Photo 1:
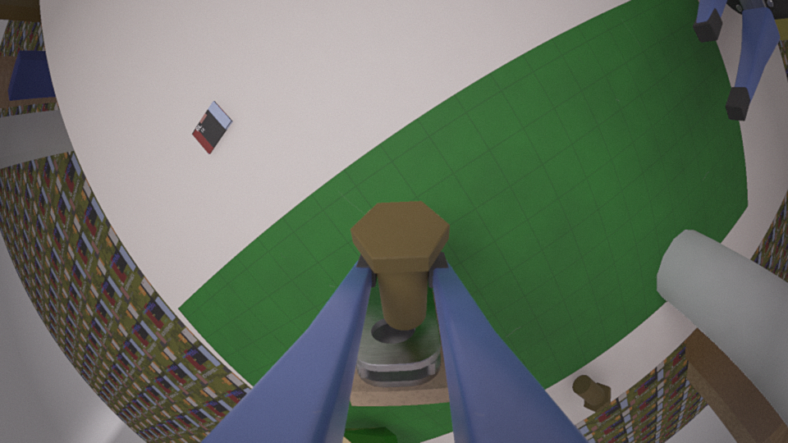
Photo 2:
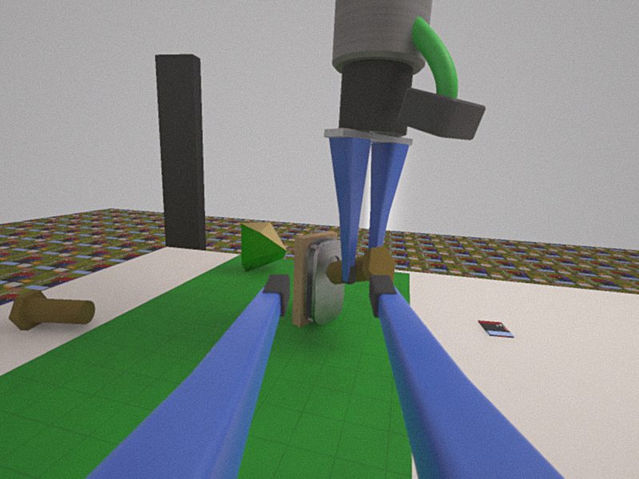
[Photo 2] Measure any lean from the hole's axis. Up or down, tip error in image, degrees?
Down 18°
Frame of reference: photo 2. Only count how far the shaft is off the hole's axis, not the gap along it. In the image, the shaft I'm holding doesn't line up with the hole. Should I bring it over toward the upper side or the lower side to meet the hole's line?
upper
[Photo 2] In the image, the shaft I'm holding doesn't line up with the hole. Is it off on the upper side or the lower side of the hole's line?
lower
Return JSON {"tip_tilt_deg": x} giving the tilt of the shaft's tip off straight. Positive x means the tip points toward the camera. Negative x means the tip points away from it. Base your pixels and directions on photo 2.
{"tip_tilt_deg": -11}
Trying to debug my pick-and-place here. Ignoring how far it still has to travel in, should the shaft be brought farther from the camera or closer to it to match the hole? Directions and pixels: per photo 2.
Farther
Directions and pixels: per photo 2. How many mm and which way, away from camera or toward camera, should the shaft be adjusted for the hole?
5 mm away from the camera.
